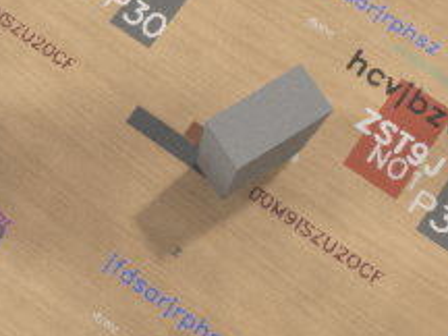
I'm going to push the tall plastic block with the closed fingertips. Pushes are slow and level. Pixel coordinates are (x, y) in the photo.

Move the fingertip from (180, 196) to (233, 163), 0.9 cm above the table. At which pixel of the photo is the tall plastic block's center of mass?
(257, 138)

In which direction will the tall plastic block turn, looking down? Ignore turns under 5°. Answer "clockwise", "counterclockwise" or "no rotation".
no rotation
